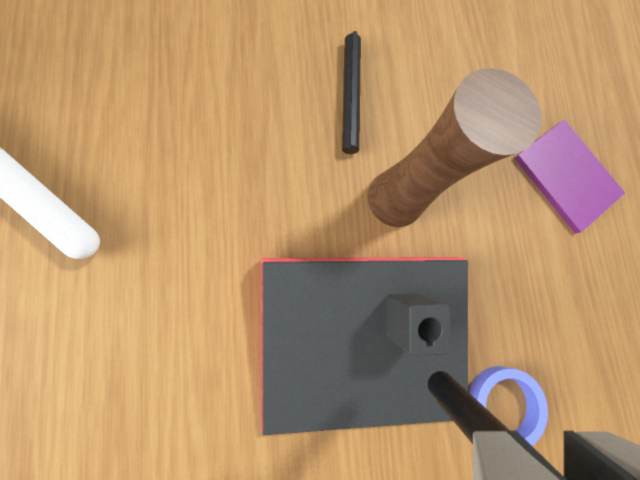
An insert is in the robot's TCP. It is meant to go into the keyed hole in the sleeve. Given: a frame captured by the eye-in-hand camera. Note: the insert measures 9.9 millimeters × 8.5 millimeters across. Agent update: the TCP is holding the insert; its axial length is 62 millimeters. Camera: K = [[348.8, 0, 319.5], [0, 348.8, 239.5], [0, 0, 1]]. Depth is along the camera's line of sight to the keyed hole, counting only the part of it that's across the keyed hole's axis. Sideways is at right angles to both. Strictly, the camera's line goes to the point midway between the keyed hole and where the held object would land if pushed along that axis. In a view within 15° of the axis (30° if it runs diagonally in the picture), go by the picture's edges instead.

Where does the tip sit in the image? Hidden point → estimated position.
(439, 383)
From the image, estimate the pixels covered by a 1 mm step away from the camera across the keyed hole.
2.7
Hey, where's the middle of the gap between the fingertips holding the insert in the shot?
(538, 472)
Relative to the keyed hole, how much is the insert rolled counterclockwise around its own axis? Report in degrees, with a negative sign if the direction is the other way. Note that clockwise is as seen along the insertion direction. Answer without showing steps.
0
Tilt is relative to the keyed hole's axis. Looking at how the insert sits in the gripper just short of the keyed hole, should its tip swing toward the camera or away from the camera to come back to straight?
Its tip should swing 4° toward the camera.
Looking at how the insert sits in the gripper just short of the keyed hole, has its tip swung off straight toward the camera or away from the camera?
Its tip has swung 4° away from the camera.
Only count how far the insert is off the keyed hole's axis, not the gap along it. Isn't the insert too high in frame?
No
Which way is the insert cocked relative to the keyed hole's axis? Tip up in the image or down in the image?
up
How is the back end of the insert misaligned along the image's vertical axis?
Tilted down
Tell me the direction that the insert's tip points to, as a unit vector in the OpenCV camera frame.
[-0.05, 0.00, 1.00]
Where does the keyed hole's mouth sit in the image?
(430, 330)
